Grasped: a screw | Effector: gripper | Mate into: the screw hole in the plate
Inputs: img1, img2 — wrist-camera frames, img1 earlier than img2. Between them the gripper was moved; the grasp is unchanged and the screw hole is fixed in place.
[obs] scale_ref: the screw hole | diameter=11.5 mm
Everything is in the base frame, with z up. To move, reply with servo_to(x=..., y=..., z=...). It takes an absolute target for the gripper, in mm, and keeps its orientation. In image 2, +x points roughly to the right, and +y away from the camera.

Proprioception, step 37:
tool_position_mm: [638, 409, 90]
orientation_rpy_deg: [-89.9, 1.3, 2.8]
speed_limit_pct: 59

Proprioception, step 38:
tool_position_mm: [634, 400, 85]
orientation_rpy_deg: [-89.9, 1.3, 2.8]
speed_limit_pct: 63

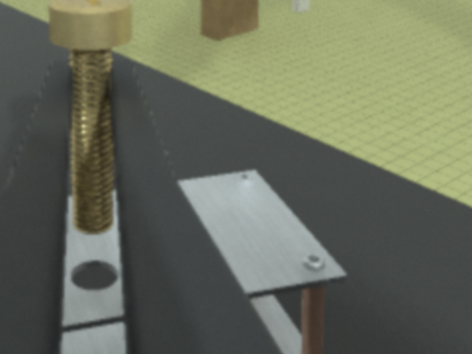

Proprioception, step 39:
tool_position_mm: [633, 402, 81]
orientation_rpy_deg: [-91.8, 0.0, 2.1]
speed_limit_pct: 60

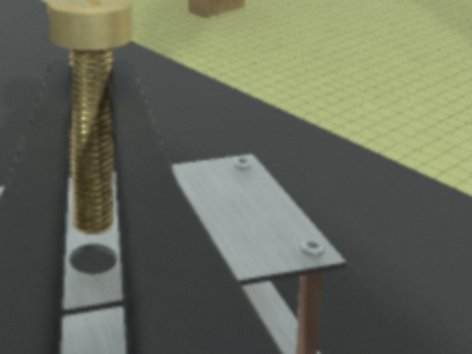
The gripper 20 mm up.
servo_to(x=633, y=402, z=101)

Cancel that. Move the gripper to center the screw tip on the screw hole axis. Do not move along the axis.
servo_to(x=633, y=399, z=81)

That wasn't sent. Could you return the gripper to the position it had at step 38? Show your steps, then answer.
Now at [633, 402, 81]
Move by [1, -2, 4]
x: 633 + 1 = 634
y: 402 - 2 = 400
z: 81 + 4 = 85
=> servo_to(x=634, y=400, z=85)

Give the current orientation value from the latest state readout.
[-91.8, 0.0, 2.1]
